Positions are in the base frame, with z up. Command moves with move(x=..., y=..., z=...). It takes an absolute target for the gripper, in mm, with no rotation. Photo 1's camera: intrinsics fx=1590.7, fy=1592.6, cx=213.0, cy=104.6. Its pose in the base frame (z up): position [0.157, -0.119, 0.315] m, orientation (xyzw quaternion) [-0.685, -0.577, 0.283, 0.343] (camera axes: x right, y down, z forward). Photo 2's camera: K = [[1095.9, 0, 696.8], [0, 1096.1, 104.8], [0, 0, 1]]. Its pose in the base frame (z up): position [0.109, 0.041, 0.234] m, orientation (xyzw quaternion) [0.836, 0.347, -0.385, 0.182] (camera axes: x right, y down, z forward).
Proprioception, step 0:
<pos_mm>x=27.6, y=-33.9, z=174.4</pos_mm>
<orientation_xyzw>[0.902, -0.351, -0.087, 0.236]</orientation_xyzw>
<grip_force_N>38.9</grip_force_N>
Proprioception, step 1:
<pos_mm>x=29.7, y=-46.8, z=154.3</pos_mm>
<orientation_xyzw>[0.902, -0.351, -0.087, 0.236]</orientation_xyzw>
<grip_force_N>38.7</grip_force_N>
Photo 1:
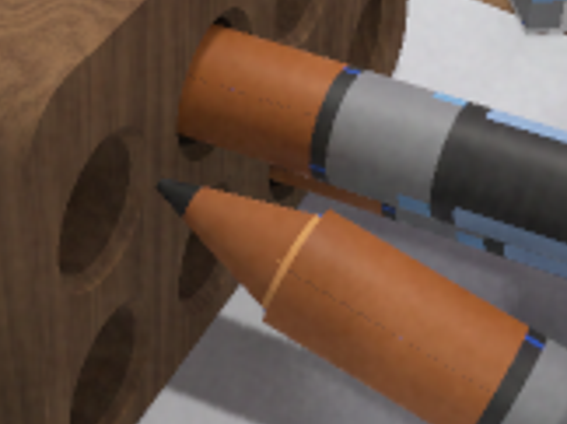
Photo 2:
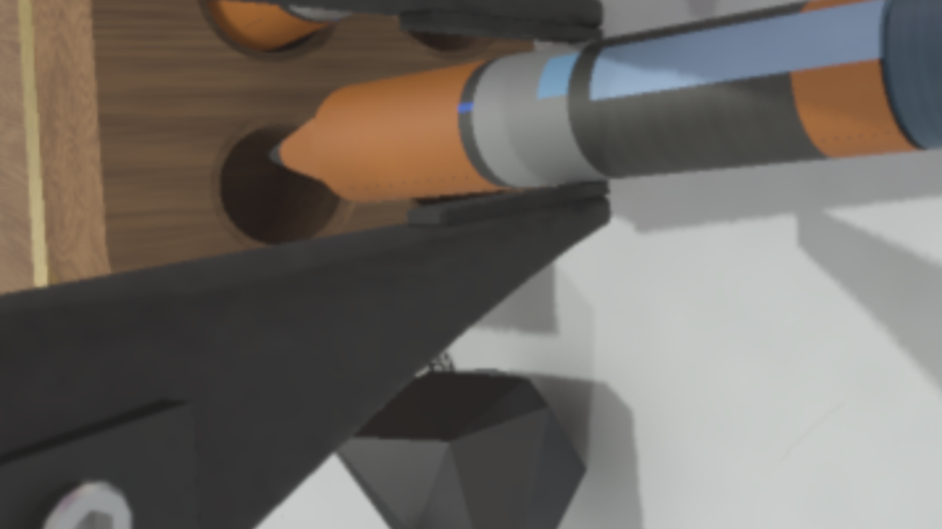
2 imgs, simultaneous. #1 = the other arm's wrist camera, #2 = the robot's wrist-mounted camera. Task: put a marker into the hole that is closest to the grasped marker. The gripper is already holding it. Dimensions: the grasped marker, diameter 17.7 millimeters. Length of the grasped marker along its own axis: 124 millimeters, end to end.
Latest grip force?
38.7 N

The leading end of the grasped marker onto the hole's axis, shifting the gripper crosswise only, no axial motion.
move(x=33.3, y=-49.6, z=150.6)

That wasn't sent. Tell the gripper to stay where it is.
move(x=29.7, y=-46.8, z=154.3)
